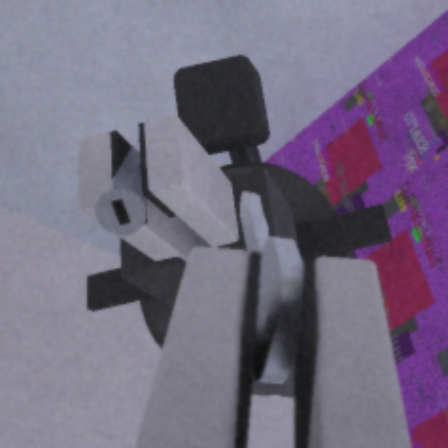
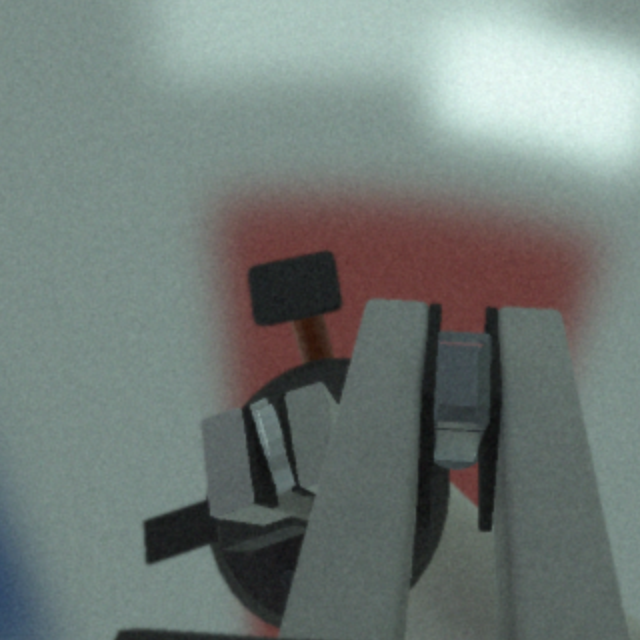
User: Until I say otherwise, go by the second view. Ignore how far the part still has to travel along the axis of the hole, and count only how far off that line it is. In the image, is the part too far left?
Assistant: Yes
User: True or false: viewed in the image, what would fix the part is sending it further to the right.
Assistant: True
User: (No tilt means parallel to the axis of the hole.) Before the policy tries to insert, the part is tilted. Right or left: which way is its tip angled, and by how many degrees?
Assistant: Right, 10.5 degrees
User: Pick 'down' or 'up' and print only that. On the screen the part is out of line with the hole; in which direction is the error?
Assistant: up
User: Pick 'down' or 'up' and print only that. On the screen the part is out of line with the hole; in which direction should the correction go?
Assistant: down
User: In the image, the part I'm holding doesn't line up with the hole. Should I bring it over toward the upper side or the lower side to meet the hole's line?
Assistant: lower
